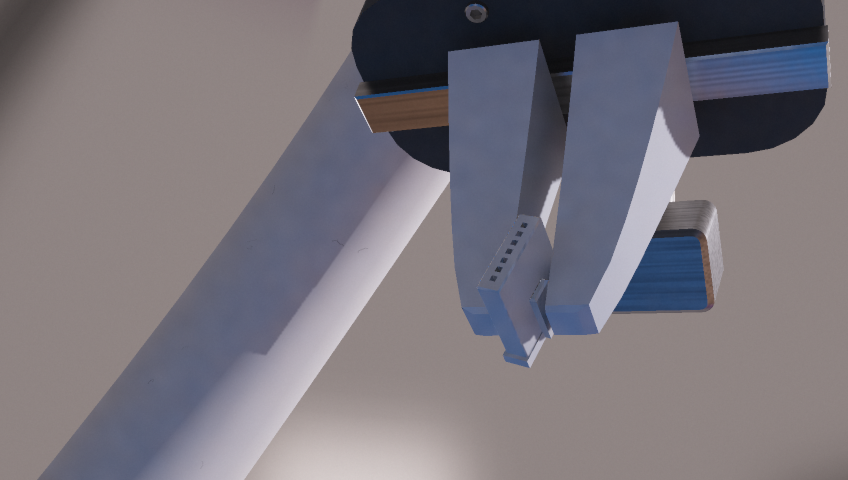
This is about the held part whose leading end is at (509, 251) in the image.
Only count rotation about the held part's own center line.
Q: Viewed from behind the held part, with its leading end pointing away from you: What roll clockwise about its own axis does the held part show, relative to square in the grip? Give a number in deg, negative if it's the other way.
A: -16
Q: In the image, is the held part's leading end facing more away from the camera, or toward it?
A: Toward
